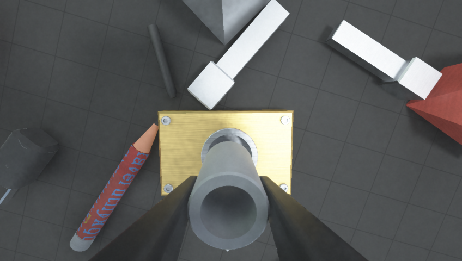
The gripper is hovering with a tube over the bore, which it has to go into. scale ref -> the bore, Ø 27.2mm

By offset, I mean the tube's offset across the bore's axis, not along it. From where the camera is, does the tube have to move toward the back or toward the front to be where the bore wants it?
front
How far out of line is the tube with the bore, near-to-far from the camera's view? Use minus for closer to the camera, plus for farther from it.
+1 mm
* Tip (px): (228, 165)
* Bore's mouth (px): (229, 156)
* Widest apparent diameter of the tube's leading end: 48 px
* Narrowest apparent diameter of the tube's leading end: 47 px
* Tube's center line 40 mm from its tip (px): (228, 201)
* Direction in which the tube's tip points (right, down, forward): [0.00, -0.11, 0.99]
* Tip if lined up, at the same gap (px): (229, 162)
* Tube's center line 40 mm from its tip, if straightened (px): (228, 199)
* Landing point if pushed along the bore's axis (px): (228, 159)
